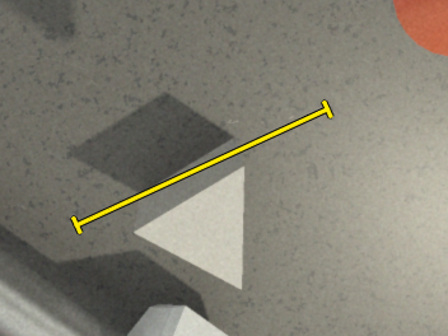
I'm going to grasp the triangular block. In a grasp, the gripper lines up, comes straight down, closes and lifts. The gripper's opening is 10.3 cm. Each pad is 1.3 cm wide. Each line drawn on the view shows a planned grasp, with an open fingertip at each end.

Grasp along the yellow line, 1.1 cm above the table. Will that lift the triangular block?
Yes.
